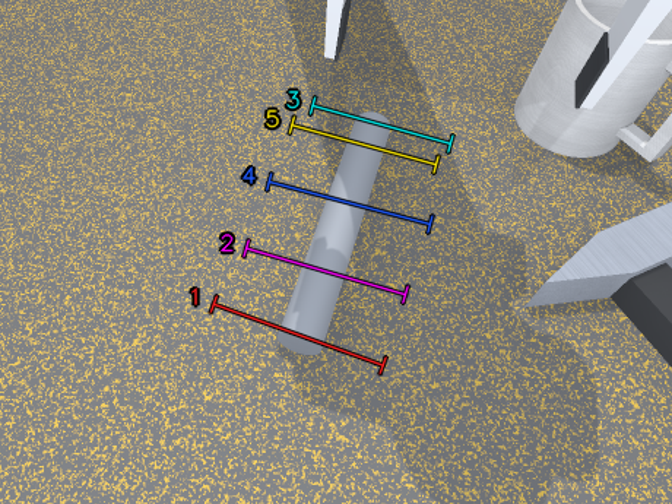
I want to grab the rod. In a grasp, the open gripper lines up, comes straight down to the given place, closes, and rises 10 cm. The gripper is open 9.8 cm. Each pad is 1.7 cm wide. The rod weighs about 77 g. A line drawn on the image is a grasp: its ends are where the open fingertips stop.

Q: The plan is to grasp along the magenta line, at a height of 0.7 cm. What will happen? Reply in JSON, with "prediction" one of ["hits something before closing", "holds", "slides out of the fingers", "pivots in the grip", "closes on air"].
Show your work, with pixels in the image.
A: Open fingertips: (246, 248) and (405, 294)
Way in: clear.
The fingers overlap it by 1.8 cm from their tips.
Width at the pads: 2.4 cm
Once gripped, the pads press on it head-on.
Weight: about 77 g
Center of mass: (340, 221), 3.5 cm horizontally from the middle of where it's gripped
The pads can hold that.
Answer: {"prediction": "holds"}
